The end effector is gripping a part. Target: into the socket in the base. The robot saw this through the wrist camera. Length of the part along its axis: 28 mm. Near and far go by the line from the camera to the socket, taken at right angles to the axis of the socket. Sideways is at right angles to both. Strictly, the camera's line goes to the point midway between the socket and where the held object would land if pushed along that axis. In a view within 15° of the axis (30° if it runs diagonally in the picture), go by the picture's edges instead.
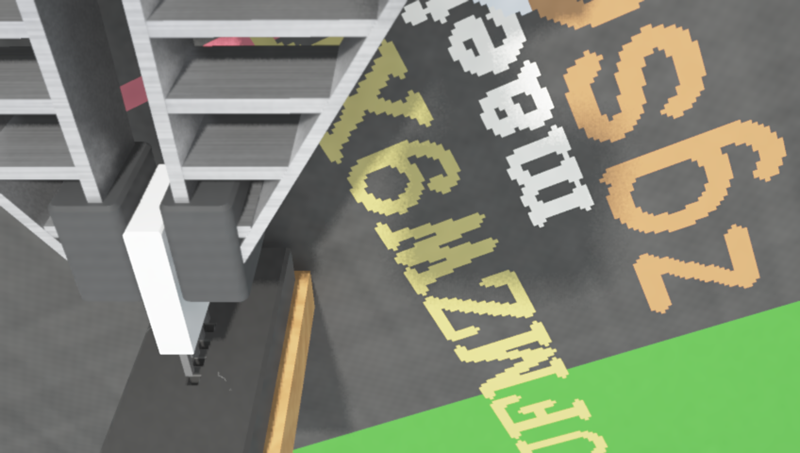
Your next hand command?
It's lined up and straight, so guide it straight in.

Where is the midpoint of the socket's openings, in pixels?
[201, 352]

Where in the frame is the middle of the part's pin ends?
[198, 346]

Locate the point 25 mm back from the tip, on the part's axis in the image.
[162, 213]

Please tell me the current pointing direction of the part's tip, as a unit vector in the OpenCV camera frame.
[0.02, 0.78, 0.62]

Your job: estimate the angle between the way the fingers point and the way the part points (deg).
0°

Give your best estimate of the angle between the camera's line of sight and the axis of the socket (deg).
44°

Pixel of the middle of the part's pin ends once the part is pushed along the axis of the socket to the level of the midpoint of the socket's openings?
[200, 352]

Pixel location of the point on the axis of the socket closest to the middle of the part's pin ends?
[199, 346]
